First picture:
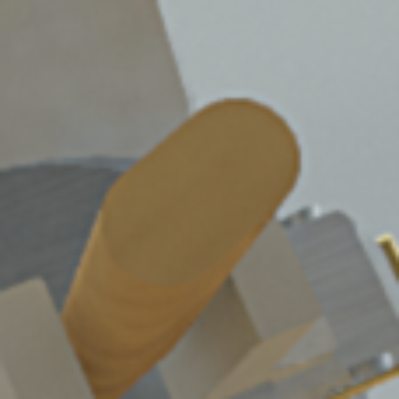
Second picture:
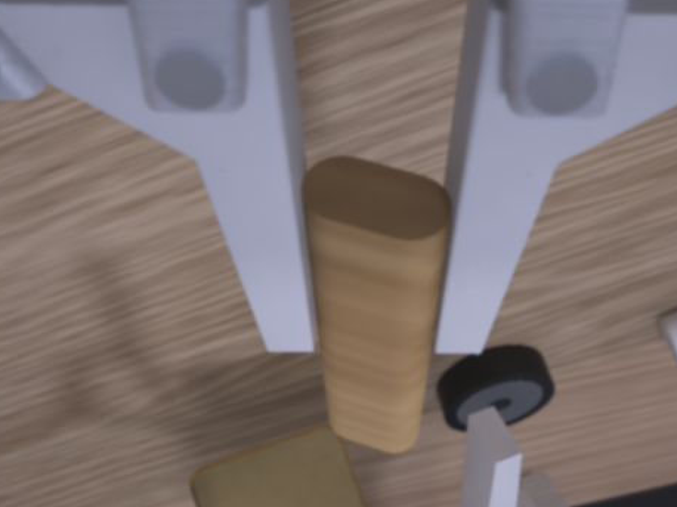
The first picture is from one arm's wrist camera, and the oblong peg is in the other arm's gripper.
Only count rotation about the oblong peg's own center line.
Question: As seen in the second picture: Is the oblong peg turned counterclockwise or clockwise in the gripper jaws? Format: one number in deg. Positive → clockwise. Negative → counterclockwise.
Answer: 19
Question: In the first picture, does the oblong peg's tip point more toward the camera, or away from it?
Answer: toward
